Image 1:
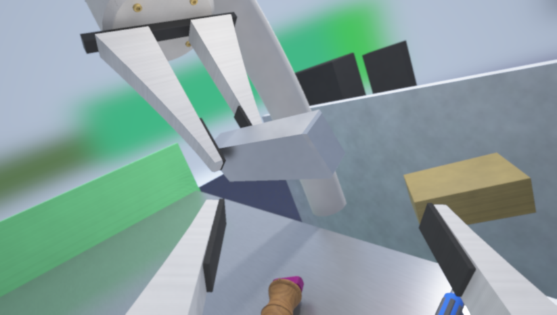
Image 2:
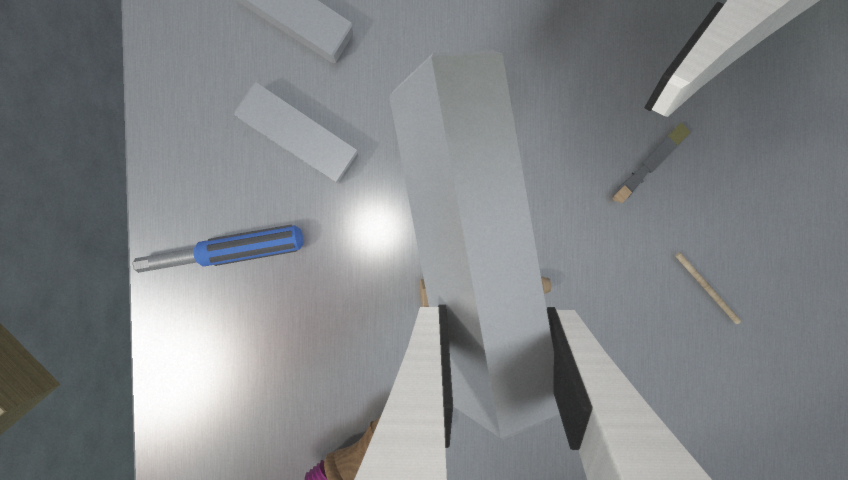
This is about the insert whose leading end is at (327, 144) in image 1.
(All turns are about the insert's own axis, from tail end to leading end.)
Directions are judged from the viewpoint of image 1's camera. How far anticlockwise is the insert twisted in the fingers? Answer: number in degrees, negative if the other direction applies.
+22
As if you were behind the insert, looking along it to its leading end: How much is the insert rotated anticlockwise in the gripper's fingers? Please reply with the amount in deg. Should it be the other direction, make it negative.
-22
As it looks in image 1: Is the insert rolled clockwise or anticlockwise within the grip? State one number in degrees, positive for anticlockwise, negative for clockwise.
+22
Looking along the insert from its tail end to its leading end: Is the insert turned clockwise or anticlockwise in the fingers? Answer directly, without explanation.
Clockwise
